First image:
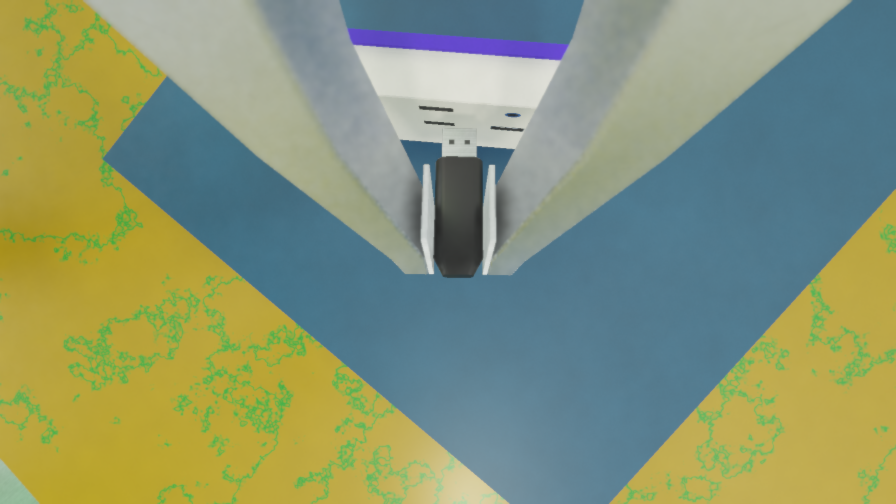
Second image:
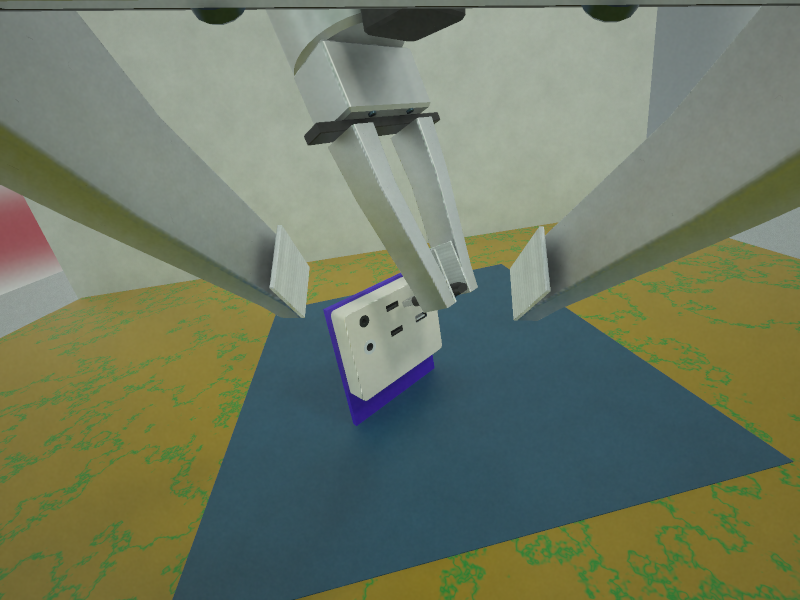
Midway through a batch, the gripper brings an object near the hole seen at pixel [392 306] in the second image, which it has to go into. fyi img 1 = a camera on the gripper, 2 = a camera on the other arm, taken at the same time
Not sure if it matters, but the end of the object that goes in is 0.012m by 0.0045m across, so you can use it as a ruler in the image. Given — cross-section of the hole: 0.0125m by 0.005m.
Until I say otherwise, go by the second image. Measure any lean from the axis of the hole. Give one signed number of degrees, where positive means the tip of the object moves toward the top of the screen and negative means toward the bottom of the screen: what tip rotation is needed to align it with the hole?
18.7
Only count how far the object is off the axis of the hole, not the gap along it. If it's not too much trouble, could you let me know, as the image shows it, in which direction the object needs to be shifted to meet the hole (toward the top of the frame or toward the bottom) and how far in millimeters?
Toward the bottom of the frame, 6.2 mm
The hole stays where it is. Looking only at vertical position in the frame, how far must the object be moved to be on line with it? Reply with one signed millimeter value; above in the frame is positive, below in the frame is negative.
-6.2 mm
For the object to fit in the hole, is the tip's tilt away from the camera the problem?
Yes
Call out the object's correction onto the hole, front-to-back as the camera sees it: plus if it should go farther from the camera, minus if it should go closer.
-6.9 mm
